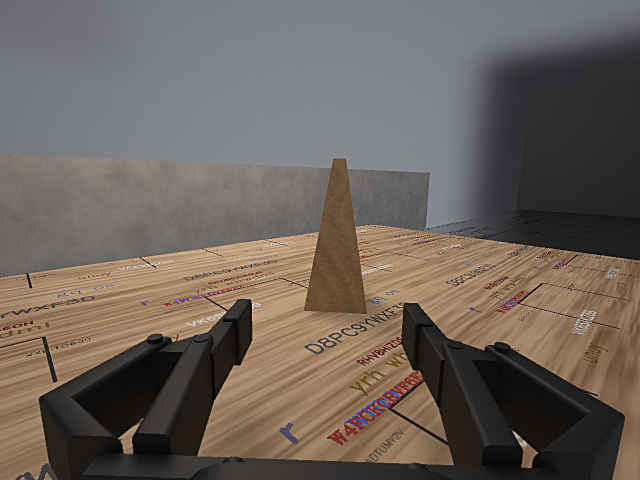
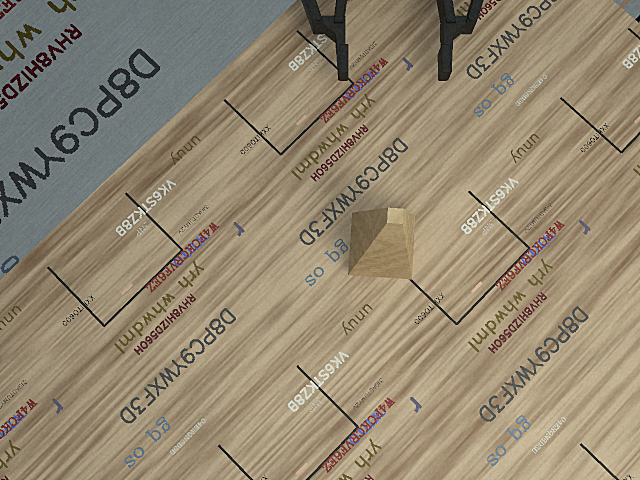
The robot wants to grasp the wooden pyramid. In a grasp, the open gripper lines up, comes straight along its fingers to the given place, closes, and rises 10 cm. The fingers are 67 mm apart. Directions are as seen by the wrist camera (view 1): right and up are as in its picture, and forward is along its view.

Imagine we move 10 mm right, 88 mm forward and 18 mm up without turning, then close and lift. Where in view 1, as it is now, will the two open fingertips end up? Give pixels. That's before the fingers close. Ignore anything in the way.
(291, 265) and (384, 267)

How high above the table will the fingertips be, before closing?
38 mm

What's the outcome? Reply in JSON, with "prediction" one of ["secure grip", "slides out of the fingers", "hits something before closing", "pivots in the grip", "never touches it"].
{"prediction": "never touches it"}

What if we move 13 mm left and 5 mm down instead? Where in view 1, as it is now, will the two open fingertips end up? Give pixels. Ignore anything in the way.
(223, 330) and (372, 333)

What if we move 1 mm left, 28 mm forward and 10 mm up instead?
(262, 287) and (387, 290)

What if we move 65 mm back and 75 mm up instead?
(199, 86) and (468, 87)
